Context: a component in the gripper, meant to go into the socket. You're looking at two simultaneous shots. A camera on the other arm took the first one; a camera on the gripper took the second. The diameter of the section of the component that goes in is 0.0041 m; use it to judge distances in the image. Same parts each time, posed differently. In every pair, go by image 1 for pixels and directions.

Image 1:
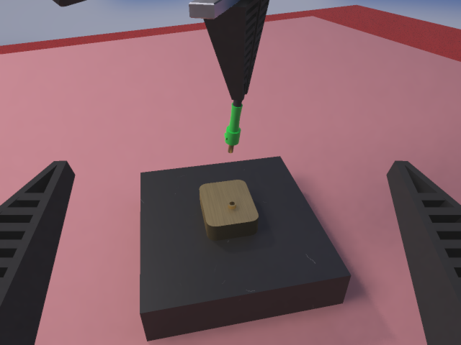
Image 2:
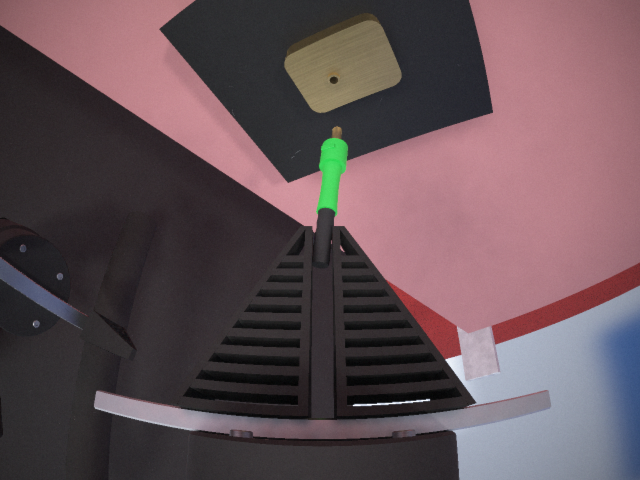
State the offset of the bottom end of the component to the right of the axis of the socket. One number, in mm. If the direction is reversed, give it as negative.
-1
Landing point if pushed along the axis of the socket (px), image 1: [230, 203]

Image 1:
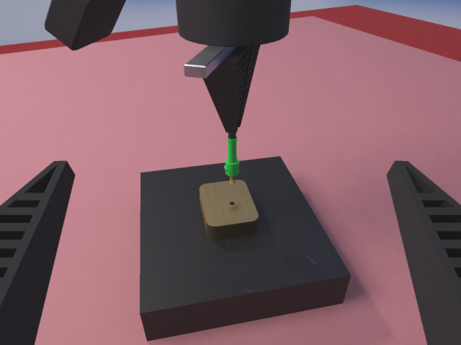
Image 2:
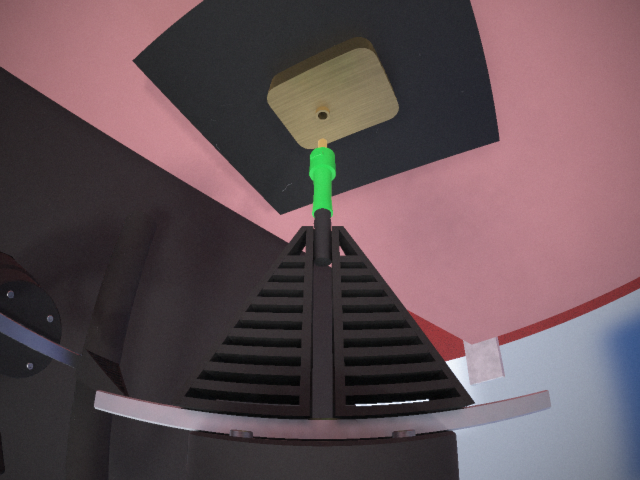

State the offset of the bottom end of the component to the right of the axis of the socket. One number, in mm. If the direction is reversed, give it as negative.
0
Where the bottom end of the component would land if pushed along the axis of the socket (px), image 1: [232, 203]
